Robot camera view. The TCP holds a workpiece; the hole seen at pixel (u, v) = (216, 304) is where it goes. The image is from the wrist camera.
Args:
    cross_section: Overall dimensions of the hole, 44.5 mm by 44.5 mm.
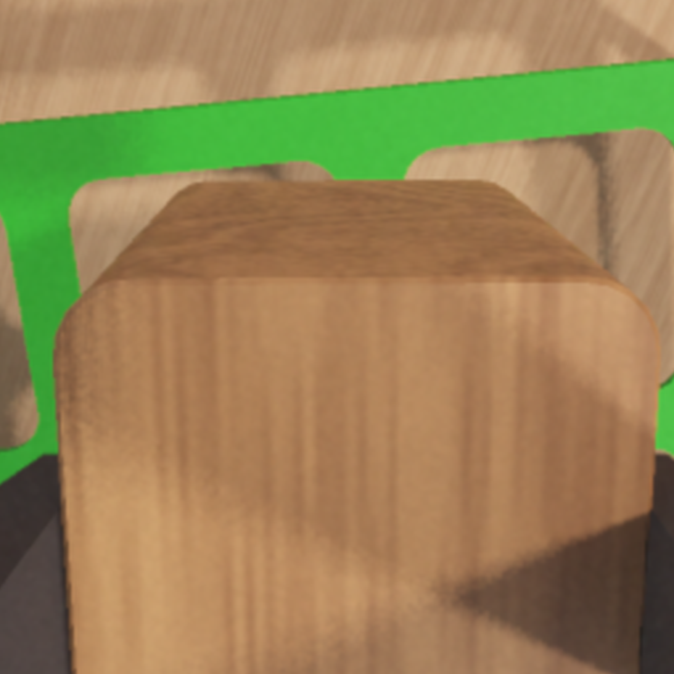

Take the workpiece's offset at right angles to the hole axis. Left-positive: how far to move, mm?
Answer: 21.0 mm
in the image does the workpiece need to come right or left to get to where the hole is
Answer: left
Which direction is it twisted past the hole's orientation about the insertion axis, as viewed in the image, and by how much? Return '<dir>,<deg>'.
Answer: clockwise,5.4
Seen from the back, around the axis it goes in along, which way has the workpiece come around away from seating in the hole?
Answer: Clockwise
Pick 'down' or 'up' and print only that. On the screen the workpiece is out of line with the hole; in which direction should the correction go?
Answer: down
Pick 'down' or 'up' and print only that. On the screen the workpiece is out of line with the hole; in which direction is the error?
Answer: up
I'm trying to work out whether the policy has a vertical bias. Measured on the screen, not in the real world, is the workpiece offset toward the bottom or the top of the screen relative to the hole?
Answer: Top
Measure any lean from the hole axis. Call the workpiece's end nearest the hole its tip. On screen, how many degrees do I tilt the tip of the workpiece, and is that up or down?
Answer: 2.0°, up
